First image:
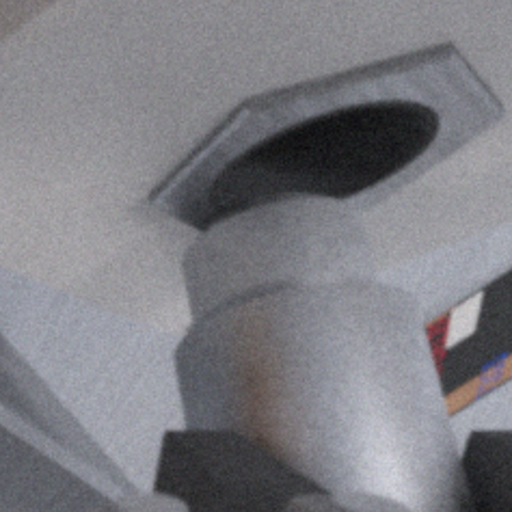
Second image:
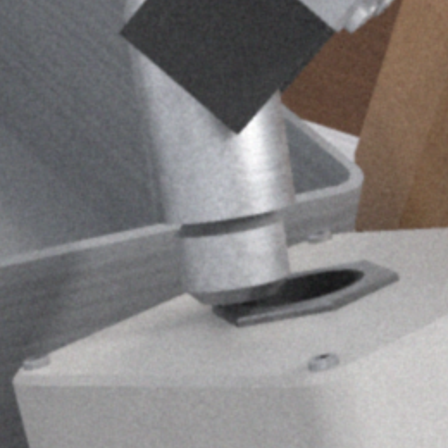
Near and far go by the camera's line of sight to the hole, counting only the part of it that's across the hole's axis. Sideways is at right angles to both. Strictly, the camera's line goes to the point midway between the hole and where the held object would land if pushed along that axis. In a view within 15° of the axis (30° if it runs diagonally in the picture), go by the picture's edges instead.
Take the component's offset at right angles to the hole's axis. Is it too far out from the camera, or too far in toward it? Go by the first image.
Too far out from the camera, 9 mm.
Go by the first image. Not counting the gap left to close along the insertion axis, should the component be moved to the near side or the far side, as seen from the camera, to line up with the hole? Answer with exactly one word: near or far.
near
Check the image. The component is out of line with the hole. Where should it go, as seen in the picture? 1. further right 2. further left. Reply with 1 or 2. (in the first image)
1
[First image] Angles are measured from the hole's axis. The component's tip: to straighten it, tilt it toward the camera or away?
Toward, by 6°.
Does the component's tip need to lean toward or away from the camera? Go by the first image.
It needs to lean toward the camera.
